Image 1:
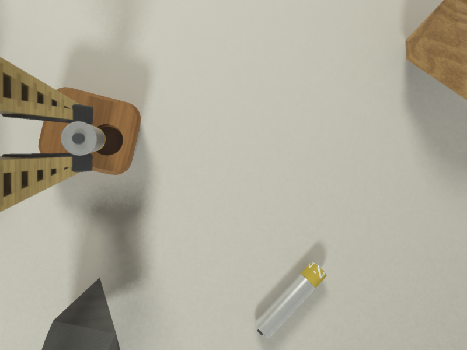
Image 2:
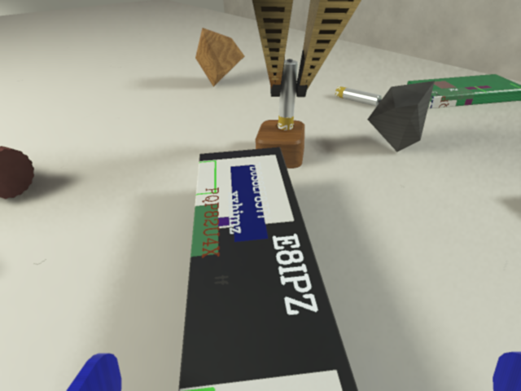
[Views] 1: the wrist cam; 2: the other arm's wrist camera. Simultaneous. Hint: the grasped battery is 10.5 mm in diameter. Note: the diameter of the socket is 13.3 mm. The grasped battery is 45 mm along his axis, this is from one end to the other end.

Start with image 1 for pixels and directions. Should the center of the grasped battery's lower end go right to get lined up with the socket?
Yes

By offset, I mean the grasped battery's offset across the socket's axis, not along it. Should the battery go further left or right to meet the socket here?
right

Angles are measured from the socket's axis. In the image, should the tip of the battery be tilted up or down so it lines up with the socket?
down

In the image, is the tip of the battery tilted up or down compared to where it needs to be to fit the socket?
up

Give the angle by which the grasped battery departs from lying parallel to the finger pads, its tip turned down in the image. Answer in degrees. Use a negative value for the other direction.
0
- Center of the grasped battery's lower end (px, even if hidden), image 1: (92, 139)
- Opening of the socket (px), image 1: (106, 139)
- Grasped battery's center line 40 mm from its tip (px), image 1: (80, 138)
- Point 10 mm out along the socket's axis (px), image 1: (105, 138)
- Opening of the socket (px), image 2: (284, 125)
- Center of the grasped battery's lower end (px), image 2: (285, 127)
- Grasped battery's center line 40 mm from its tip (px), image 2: (289, 68)
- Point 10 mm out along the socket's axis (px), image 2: (284, 112)
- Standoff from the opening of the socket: 1.3 mm
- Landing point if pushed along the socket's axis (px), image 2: (285, 129)
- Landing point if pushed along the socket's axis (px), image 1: (92, 139)

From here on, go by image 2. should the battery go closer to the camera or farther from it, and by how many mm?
farther from the camera, 5.6 mm

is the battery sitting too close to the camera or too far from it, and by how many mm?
too close to the camera, 5.6 mm

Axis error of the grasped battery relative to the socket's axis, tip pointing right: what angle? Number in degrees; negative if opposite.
-4
